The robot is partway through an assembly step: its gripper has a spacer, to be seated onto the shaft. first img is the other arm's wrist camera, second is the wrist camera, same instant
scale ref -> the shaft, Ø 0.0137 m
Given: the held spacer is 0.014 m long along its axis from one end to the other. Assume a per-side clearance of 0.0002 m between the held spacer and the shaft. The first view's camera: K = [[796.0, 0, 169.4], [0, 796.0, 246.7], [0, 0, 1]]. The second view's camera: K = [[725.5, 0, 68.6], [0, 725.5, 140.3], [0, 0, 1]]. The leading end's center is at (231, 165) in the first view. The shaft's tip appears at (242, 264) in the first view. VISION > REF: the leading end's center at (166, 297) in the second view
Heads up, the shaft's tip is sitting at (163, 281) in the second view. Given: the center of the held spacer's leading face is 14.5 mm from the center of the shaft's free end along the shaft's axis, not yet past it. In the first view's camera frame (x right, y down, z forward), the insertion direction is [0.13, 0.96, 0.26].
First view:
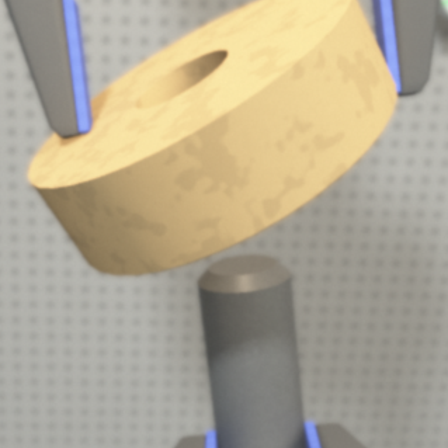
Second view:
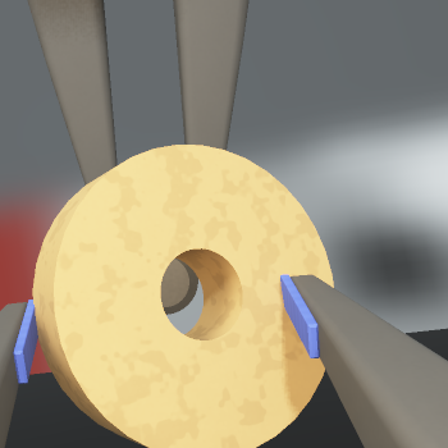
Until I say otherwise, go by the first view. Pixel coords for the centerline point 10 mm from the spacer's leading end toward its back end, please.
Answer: (196, 104)
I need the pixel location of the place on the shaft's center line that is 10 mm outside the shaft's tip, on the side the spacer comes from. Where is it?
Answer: (235, 196)
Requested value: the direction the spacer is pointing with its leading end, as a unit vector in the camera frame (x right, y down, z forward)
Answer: [0.50, 0.78, 0.39]
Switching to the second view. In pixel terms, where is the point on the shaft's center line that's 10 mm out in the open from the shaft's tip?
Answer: (165, 291)
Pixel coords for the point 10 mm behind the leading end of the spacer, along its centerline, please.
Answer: (191, 294)
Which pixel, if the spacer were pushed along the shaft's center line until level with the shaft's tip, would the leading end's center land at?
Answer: (164, 282)
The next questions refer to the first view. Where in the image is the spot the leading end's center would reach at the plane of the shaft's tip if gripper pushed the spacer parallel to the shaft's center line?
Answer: (241, 264)
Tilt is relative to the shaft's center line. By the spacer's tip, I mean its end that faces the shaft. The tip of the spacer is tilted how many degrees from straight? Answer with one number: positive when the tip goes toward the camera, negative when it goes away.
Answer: -12°
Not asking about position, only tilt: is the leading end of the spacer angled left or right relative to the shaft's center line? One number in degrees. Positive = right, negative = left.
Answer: +22
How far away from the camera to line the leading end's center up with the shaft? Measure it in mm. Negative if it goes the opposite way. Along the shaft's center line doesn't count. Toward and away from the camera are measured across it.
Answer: 0
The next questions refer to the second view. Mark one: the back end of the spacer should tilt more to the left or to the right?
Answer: left
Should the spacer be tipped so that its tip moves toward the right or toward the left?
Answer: Its tip should move toward the right.
